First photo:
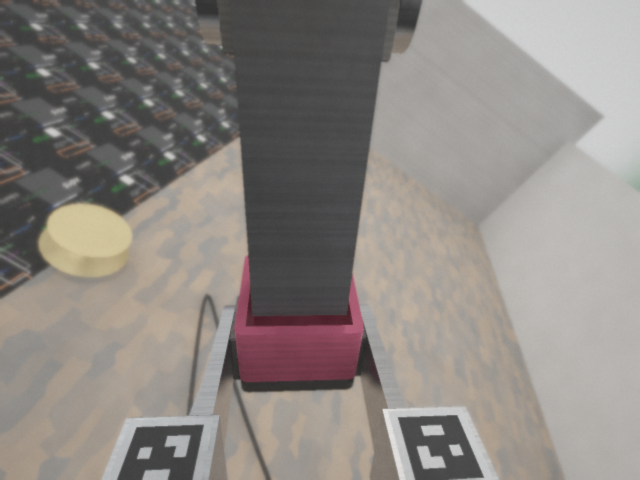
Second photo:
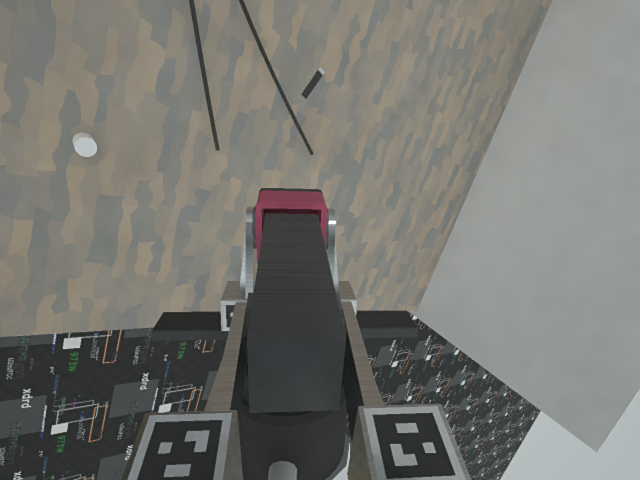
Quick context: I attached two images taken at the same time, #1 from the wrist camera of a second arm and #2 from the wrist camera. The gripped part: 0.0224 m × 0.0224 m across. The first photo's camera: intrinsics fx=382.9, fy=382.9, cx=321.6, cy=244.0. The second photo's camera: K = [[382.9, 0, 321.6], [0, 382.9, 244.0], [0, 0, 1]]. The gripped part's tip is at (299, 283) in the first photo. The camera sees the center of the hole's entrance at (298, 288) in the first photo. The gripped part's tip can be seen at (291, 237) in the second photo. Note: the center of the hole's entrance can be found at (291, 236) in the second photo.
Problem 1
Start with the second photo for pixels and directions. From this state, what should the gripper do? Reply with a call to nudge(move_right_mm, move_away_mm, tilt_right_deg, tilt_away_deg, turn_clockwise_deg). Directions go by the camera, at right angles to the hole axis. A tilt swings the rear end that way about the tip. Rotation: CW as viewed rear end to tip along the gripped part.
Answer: nudge(0.0, 0.0, 0, 0, 0)
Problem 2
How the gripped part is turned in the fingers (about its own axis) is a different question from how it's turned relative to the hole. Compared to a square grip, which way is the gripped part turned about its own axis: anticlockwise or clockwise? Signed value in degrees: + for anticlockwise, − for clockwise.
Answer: 0
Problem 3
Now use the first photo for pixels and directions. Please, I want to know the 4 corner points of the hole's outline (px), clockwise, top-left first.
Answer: (253, 258), (341, 258), (353, 325), (245, 326)
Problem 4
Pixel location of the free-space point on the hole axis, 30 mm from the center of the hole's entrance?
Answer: (301, 187)
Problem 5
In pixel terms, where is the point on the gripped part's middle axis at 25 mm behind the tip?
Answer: (301, 199)
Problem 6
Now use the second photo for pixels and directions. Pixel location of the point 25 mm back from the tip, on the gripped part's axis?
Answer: (292, 263)
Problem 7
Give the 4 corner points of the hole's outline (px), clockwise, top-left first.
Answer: (261, 208), (321, 209), (318, 262), (262, 261)
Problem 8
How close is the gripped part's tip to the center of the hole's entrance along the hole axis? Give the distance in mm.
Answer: 2 mm
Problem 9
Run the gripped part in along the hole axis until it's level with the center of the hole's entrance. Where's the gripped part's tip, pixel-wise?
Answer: (291, 236)
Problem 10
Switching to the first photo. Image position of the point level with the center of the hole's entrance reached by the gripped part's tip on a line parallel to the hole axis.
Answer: (298, 288)
